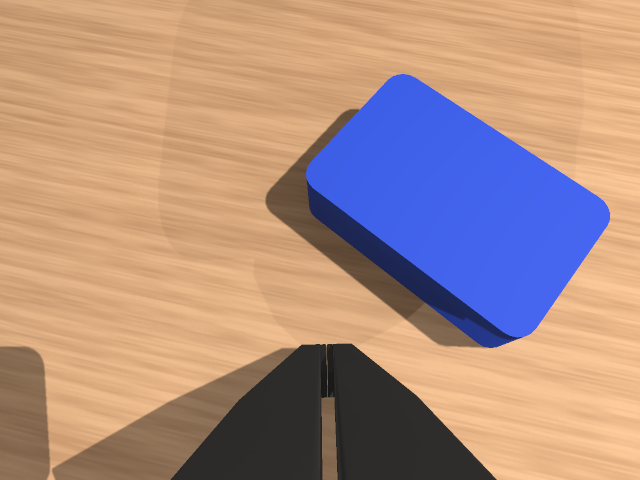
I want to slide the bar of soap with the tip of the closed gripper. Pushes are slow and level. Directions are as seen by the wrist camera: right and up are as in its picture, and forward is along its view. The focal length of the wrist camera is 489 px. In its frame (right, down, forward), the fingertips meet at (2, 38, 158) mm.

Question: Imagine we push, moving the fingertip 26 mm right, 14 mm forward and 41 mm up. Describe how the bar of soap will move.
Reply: It slides, and turns clockwise by about 10° (seen from above).

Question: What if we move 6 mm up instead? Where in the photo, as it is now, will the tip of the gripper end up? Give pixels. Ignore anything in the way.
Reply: (326, 339)
